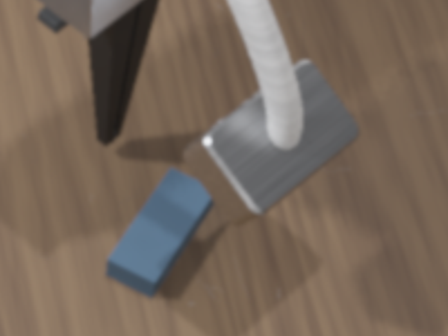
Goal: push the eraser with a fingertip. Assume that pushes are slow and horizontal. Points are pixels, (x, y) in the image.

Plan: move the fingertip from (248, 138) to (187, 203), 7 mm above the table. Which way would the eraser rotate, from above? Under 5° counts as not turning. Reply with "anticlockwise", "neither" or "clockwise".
neither
